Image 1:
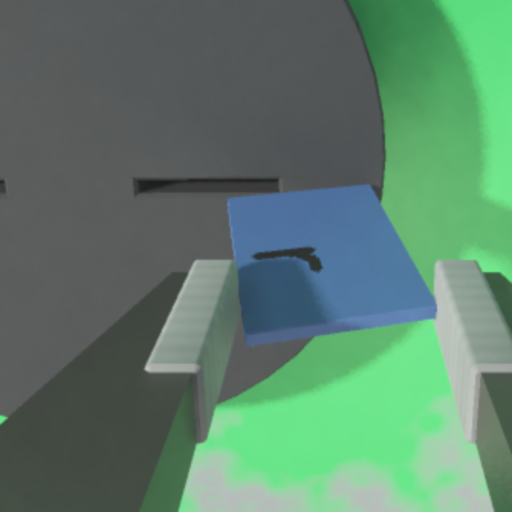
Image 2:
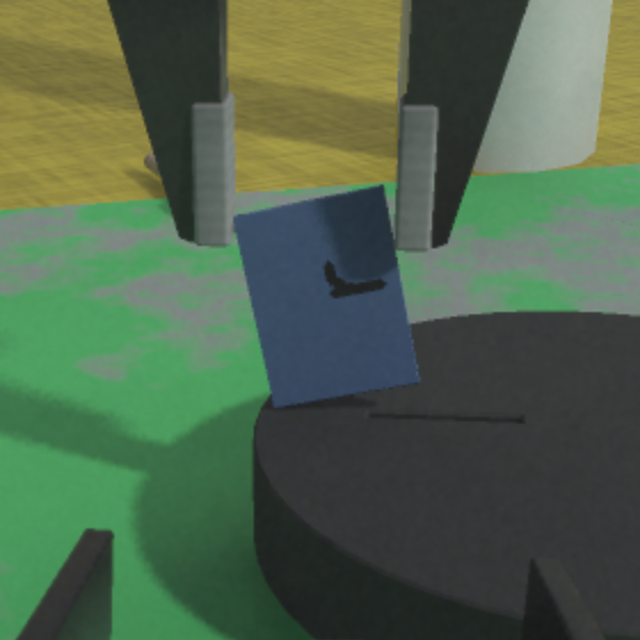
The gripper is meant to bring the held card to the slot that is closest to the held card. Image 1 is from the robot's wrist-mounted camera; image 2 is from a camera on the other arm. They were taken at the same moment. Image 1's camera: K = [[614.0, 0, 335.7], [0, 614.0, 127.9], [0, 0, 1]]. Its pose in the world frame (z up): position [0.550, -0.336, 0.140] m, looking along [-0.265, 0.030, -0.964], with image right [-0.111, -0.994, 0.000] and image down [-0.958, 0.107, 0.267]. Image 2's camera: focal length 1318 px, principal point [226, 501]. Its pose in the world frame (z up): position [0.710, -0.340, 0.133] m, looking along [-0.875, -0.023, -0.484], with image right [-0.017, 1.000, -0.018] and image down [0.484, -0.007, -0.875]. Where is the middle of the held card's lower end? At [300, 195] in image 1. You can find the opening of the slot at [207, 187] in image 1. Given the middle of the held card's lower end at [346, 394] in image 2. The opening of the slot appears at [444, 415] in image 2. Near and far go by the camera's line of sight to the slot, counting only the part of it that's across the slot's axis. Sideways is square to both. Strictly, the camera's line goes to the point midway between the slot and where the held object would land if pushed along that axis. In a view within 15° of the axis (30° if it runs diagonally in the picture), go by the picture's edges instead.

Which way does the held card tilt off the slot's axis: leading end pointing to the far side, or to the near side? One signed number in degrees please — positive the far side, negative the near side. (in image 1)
-3.6
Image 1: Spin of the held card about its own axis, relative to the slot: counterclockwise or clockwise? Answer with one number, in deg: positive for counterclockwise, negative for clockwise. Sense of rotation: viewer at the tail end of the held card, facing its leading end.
-0.3
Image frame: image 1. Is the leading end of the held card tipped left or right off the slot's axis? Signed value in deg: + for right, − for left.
-15.0
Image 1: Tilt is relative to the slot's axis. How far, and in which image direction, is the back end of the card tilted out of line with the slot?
15.0° to the right
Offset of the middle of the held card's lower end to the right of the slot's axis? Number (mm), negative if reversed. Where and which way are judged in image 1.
15.2
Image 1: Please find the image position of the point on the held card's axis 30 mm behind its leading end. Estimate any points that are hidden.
[341, 315]
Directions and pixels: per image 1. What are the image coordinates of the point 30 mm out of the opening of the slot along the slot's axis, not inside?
[159, 273]
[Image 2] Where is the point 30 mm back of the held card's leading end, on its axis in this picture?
[310, 213]
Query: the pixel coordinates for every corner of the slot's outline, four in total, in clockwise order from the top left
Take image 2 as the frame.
[369, 409], [519, 414], [521, 421], [368, 415]
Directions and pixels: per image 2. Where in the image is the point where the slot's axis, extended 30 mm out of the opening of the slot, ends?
[456, 237]
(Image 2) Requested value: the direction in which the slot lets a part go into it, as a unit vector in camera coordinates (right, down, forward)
[0.02, 0.87, 0.48]
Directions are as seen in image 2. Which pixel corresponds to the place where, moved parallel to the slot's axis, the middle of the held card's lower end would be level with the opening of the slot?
[345, 410]
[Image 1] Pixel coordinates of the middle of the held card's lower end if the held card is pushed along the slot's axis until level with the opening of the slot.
[301, 189]
